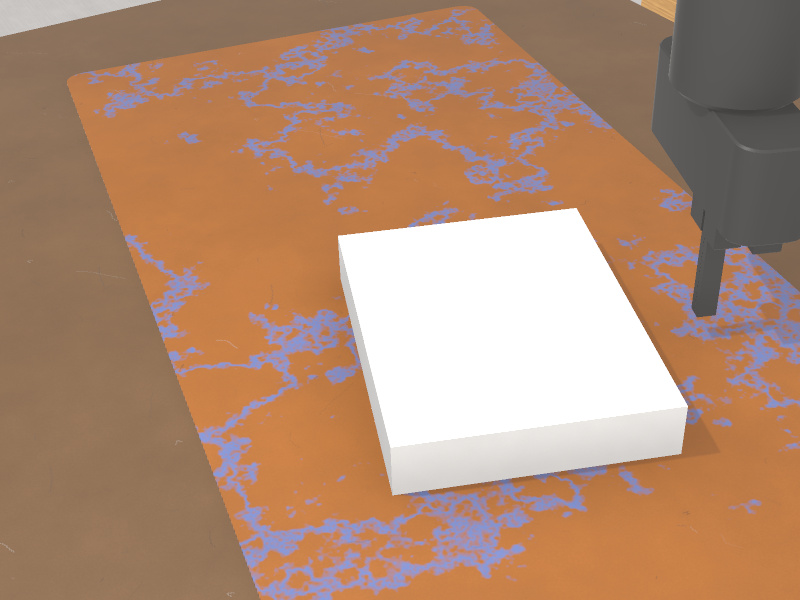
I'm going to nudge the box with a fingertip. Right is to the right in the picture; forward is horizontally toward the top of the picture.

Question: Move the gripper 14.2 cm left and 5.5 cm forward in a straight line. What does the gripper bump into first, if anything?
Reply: The box
